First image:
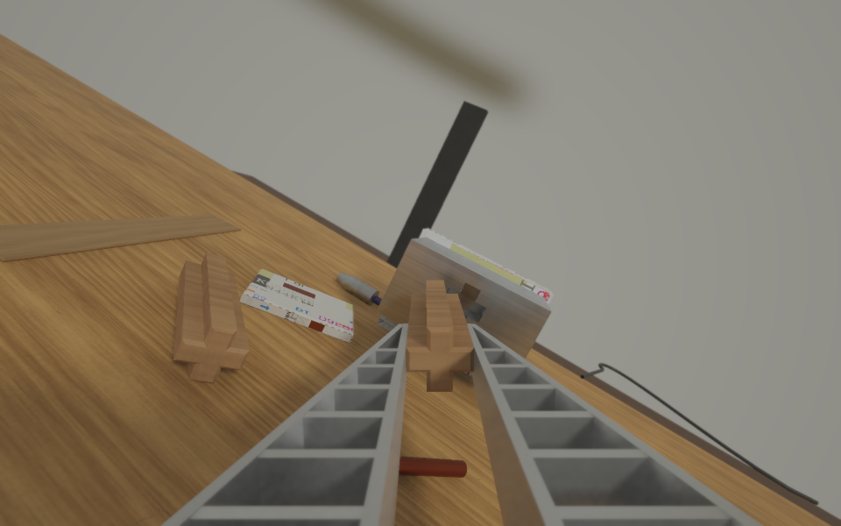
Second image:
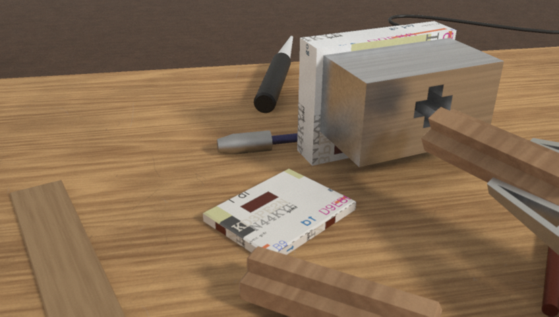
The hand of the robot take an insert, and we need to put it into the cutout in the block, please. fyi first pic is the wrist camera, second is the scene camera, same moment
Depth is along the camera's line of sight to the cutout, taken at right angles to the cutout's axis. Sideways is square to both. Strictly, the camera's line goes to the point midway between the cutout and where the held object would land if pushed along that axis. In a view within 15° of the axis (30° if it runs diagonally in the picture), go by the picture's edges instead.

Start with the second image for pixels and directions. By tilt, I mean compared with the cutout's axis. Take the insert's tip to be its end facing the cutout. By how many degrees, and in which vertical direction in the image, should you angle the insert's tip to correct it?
7° up
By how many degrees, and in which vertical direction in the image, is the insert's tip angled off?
7° down
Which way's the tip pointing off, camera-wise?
Toward the camera.
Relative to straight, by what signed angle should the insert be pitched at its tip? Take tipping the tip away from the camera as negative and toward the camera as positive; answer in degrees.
-10°
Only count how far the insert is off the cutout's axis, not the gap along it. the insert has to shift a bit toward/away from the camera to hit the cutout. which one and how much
away, 7.4 mm
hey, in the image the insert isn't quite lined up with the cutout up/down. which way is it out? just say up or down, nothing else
down
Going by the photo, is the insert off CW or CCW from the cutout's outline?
It's off 26° CCW.
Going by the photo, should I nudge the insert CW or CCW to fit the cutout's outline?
Nudge it 26° CW.
